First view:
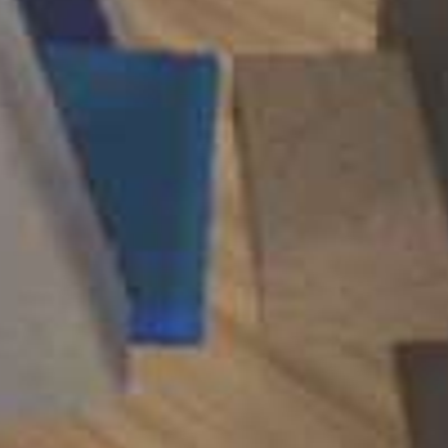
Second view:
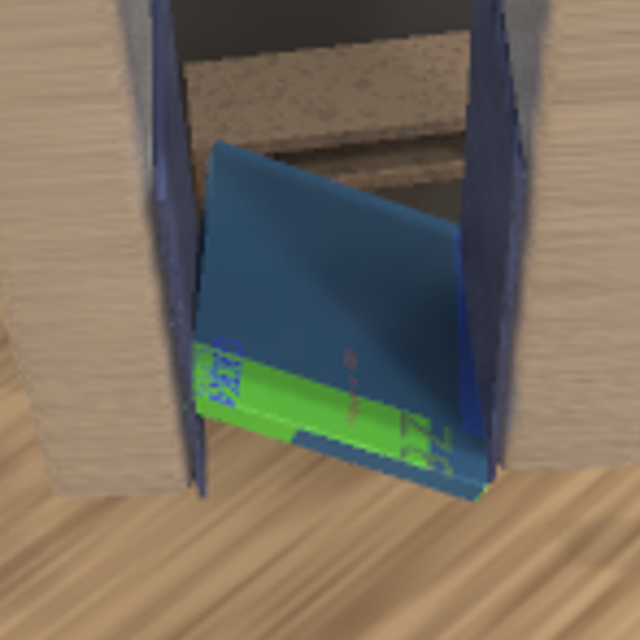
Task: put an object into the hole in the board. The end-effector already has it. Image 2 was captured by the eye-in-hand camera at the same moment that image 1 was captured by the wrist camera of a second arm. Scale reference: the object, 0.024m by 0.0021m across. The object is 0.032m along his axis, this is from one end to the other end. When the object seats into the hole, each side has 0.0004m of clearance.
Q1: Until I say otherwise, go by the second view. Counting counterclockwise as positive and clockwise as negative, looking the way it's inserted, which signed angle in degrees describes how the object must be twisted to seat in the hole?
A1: 26°
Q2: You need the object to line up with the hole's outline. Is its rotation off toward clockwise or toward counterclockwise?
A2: It's off toward clockwise.
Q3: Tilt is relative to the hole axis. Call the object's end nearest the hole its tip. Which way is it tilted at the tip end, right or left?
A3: right
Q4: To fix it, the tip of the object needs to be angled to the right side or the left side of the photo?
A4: It needs to be angled to the left side.
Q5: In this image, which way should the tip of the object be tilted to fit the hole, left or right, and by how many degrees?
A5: Left, 7 degrees
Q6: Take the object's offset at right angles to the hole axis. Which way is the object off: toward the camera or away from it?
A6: Away from the camera, 1 mm.
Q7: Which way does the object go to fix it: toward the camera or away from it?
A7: Toward the camera, 1 mm.
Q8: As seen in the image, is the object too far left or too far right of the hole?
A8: Too far left
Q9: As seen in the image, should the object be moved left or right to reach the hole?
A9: Right
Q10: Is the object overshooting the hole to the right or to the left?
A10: left
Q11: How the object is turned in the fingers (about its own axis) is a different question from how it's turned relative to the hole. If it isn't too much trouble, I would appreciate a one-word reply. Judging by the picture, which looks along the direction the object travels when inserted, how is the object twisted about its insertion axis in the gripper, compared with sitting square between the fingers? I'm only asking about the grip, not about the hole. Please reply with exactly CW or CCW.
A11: CW
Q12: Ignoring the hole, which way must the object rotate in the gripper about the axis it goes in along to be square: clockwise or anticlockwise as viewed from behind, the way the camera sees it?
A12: anticlockwise
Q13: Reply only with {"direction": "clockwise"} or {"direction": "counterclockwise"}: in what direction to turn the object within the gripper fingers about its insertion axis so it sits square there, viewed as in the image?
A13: {"direction": "counterclockwise"}
